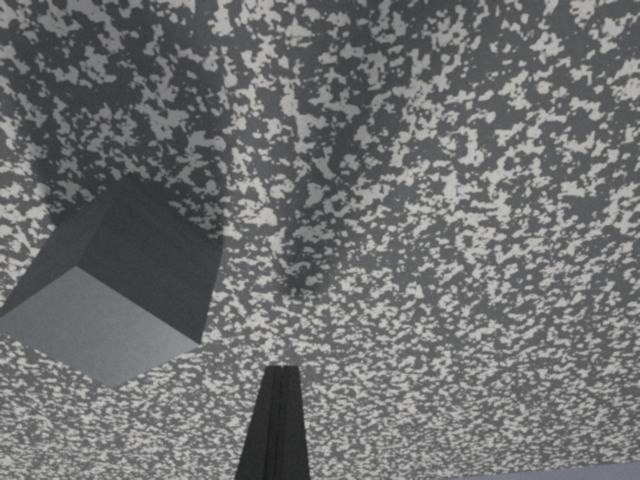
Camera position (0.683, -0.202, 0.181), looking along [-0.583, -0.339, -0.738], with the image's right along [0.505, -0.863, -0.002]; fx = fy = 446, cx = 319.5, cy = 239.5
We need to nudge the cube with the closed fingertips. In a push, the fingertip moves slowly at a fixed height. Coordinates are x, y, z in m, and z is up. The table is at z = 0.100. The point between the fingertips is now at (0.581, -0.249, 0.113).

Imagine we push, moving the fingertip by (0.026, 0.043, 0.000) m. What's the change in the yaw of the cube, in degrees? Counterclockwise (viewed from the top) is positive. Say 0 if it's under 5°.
44
